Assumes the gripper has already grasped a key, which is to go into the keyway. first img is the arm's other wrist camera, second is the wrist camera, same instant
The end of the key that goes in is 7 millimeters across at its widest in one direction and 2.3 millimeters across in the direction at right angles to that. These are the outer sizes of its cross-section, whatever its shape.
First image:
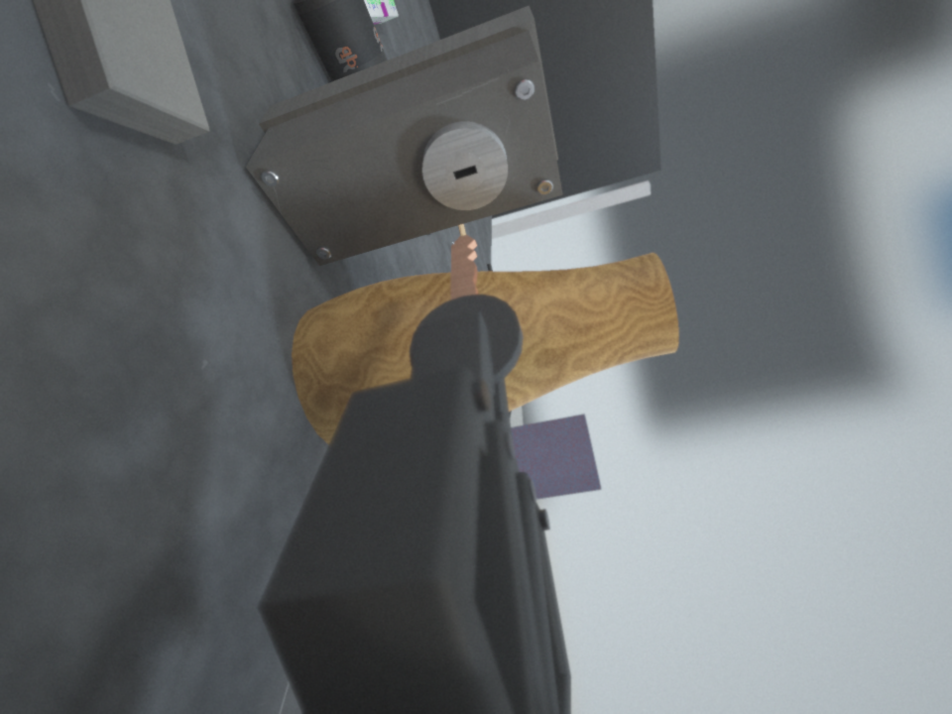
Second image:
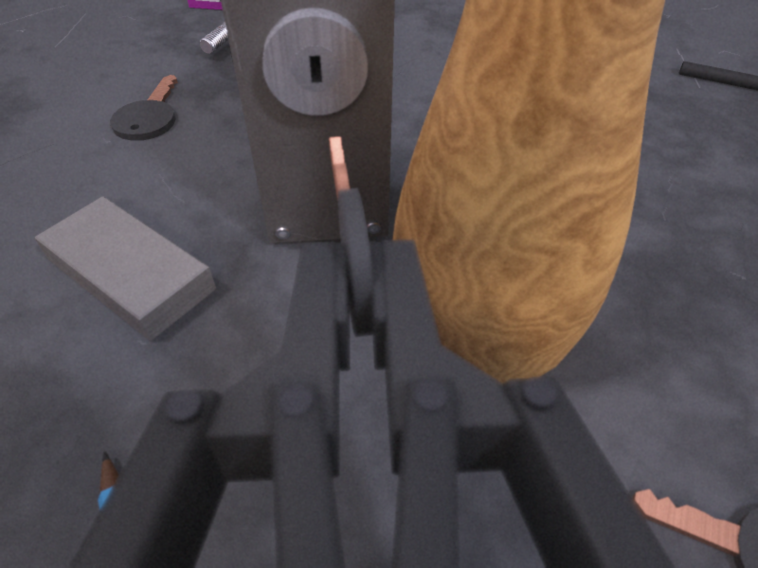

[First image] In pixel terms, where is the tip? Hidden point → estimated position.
(464, 238)
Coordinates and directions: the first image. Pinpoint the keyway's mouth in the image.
(465, 172)
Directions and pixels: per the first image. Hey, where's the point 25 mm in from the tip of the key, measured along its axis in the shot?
(464, 303)
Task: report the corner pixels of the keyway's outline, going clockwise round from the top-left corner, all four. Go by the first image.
(452, 171), (475, 164), (477, 172), (455, 180)
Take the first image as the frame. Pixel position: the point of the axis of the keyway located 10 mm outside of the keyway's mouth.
(465, 188)
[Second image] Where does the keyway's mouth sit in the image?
(315, 69)
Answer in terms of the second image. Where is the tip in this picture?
(334, 141)
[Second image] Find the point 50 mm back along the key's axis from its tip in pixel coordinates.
(364, 315)
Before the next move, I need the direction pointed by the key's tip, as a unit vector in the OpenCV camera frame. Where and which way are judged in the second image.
[-0.15, -0.77, 0.62]
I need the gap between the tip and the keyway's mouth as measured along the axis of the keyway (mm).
30 mm
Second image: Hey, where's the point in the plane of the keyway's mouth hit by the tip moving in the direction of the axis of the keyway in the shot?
(330, 76)
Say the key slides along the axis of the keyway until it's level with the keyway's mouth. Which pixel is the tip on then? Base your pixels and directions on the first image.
(462, 184)
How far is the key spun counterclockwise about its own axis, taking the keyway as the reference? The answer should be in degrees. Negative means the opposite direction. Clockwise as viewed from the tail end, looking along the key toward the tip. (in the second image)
0
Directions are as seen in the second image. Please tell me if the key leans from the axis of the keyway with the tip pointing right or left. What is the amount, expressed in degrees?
left, 4 degrees
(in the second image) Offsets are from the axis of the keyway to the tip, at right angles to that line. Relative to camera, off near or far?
Far
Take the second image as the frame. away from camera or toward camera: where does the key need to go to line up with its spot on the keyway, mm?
toward camera, 2 mm
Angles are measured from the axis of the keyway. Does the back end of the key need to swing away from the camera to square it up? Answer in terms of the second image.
No
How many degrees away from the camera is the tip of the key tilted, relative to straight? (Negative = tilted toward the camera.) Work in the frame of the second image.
-2°
